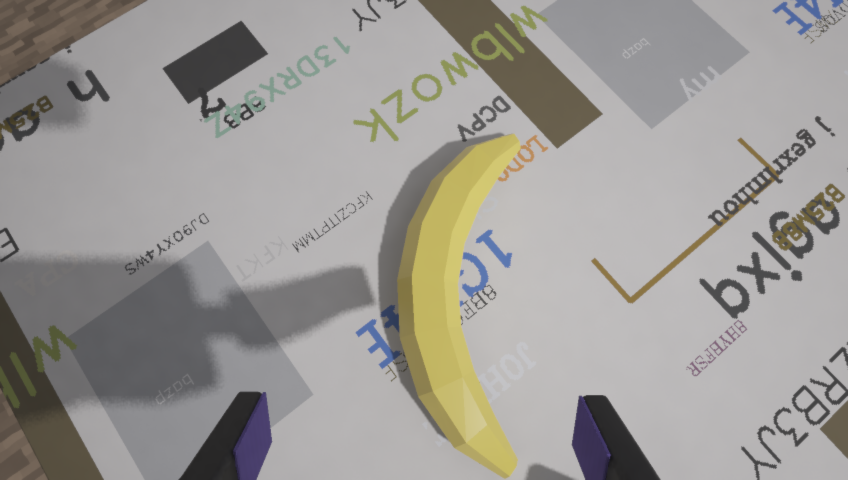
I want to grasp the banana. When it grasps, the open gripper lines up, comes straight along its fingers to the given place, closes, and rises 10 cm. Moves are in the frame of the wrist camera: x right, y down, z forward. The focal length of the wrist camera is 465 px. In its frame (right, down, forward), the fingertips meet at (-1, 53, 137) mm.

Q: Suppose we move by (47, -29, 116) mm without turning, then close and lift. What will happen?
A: A finger hits the banana on the way in.

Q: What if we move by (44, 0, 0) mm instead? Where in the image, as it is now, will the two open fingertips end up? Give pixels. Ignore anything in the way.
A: (418, 417) and (723, 420)

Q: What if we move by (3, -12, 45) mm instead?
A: (315, 342) and (544, 344)

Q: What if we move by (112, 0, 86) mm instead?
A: (562, 348) and (750, 350)

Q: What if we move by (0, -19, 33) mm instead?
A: (299, 331) and (545, 334)

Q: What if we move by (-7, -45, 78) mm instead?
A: (311, 255) and (505, 257)

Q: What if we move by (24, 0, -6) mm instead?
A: (345, 425) and (666, 429)
